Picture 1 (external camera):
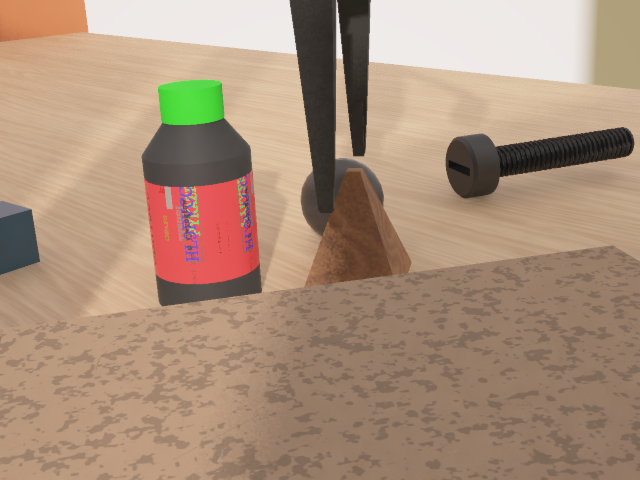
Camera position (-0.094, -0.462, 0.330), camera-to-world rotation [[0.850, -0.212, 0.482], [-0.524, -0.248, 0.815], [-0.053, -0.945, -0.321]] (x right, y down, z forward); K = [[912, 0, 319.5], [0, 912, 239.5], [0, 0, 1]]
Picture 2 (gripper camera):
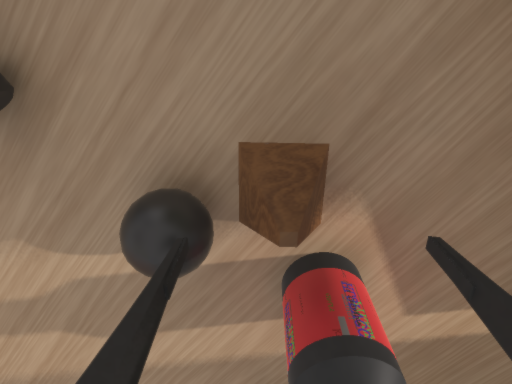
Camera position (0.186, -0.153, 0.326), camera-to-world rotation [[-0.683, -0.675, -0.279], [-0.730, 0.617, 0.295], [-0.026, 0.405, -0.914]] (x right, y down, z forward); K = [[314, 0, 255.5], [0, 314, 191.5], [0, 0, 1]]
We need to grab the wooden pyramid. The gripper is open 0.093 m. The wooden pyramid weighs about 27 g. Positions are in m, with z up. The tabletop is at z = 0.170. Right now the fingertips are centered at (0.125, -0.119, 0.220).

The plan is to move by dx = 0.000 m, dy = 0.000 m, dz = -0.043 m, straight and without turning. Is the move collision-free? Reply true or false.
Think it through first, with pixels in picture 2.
Path of the gripper's tip: (306, 242) to (296, 196)
Height above the table: 0.050 m to 0.008 m
After 0.015 m, a finger hits the ball at (189, 229).
Answer: false
